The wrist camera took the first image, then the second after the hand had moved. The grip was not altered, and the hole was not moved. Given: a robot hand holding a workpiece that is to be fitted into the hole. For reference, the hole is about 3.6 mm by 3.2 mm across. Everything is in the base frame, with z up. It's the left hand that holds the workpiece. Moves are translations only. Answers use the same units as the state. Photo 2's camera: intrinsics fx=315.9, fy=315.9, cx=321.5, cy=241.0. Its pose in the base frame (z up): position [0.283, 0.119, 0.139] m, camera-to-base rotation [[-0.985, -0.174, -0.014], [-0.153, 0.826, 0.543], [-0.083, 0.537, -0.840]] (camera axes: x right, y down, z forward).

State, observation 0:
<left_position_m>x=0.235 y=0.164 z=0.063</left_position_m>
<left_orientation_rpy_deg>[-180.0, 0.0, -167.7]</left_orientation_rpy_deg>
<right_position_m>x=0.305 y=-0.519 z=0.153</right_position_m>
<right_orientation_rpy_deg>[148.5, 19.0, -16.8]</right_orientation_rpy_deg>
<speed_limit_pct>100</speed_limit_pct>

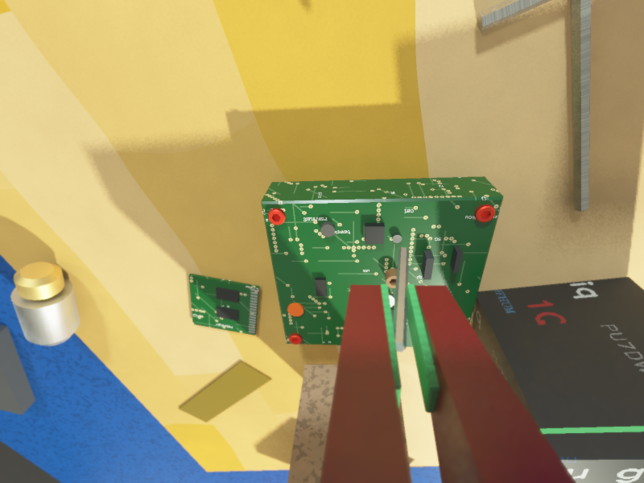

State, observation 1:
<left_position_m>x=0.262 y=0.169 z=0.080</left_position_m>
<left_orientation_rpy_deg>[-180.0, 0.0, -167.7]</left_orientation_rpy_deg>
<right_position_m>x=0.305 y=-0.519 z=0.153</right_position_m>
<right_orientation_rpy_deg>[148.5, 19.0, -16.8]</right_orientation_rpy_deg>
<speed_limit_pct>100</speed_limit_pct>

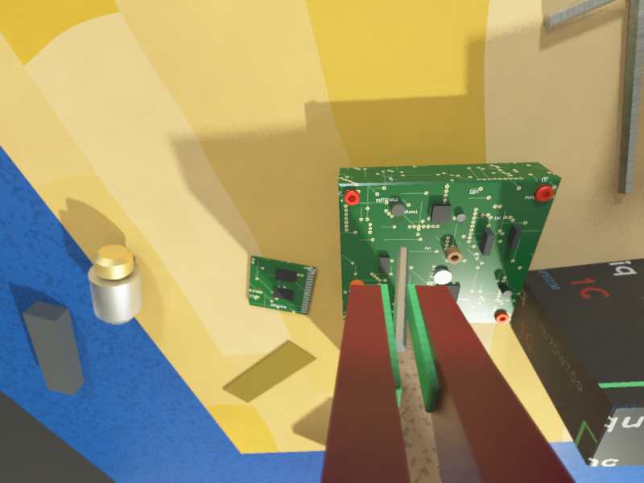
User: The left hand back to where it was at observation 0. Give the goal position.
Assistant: x=0.235 y=0.164 z=0.063
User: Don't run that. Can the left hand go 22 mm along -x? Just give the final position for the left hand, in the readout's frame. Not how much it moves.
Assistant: x=0.240 y=0.169 z=0.080
